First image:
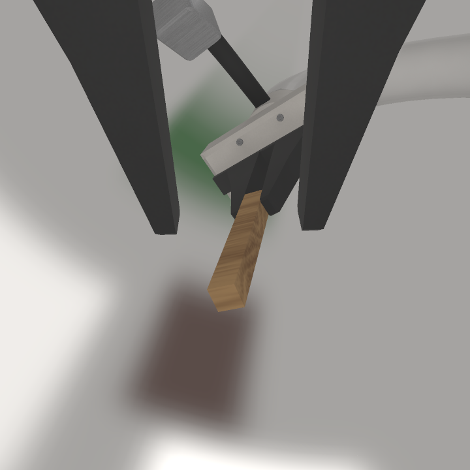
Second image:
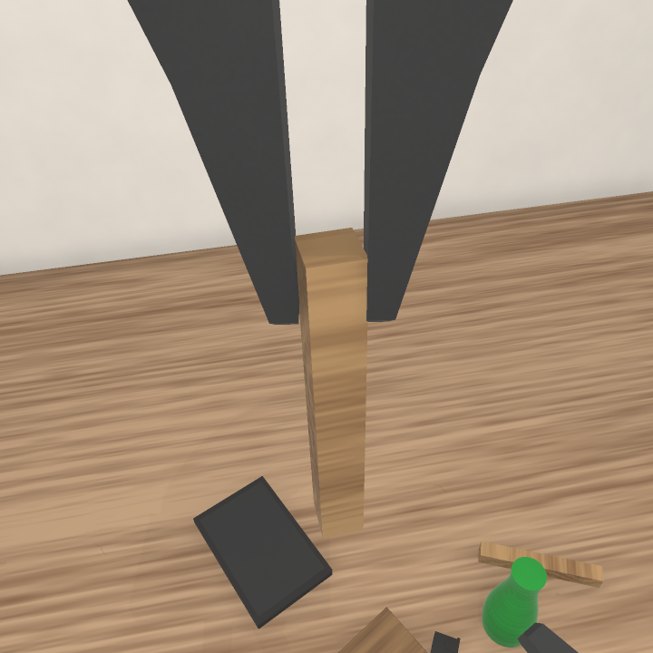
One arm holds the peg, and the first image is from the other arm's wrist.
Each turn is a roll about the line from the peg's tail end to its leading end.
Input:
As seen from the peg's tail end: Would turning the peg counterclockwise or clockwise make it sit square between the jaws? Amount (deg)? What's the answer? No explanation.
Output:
clockwise, 13°
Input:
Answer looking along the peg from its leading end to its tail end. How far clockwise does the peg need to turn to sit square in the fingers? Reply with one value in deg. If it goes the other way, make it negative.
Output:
-13
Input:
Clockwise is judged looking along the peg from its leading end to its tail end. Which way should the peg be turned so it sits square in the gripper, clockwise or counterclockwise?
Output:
counterclockwise
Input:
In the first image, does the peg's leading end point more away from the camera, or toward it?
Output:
toward
